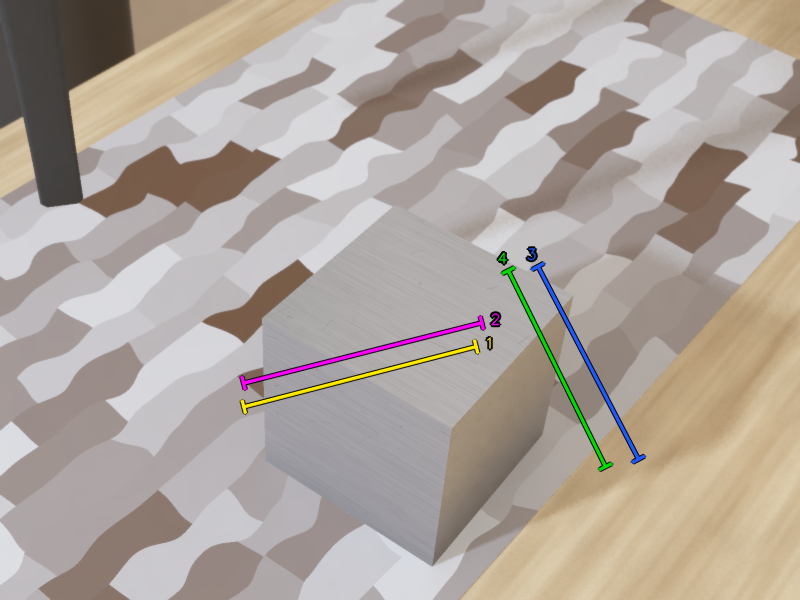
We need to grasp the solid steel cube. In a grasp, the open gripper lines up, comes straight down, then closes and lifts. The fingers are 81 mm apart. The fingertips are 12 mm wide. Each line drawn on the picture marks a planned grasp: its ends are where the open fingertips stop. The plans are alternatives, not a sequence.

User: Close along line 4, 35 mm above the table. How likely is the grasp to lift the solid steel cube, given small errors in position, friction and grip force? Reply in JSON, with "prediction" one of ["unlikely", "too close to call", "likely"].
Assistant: {"prediction": "unlikely"}

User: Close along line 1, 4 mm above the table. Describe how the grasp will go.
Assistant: It slips out as the fingers close.
